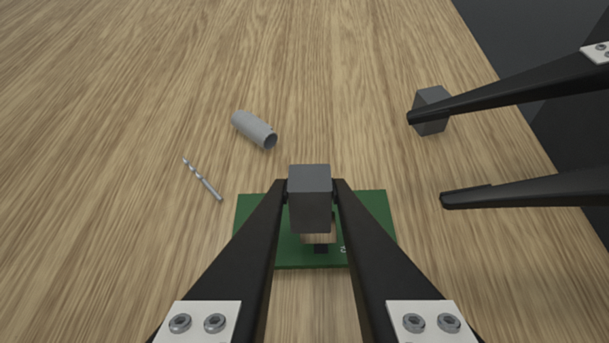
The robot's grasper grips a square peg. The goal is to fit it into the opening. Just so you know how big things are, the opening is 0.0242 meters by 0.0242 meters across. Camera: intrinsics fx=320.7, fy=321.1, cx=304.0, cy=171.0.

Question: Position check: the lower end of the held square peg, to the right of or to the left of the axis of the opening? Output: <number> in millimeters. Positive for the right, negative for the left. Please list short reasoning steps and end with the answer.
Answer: Leading end at [310, 218], opening at [317, 226]
Gap along the axis ≈ 19.0 mm
Pushed straight in, it lands at [311, 233]
Its miss has a component of 6.8 px to the left
Scale that way ≈ 1.52 px/mm
Offset = 6.8 / 1.52 = 4.5 mm
So: -4.5

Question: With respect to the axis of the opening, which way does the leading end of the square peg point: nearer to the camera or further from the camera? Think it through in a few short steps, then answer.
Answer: Leading end at [310, 218]
30 mm back along its center line: [309, 180]
If it were straight, that would be at [309, 188]
The difference has a component of 8.1 px further from the camera
At about 1.46 px/mm, that's 8.1 / 1.46 = 5.5 mm
Its back end leans asin(5.5 / 30) = 11° that way, so its leading end points nearer to the camera
So: nearer

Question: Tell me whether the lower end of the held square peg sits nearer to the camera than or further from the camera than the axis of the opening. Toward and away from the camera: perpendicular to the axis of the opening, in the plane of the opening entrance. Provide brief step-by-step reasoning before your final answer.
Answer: Leading end at [310, 218], opening at [317, 226]
Gap along the axis ≈ 19.0 mm
Pushed straight in, it lands at [311, 233]
Its miss has a component of 7.0 px nearer to the camera
Scale that way ≈ 1.34 px/mm
Offset = 7.0 / 1.34 = 5.2 mm
So: nearer

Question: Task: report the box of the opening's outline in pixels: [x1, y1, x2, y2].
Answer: [299, 210, 337, 243]

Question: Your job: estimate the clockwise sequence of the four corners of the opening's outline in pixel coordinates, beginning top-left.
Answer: [299, 211], [334, 210], [337, 242], [299, 243]

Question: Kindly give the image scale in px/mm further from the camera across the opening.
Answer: 1.3

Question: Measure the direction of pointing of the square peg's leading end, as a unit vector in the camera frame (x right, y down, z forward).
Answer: [0.03, 0.78, 0.63]
